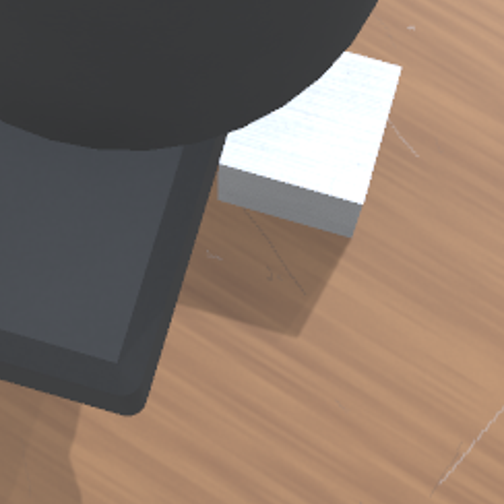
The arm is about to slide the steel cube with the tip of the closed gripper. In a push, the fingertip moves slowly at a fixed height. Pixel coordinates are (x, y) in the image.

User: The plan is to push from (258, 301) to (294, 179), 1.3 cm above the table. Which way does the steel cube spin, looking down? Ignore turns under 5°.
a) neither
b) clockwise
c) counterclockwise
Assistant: a
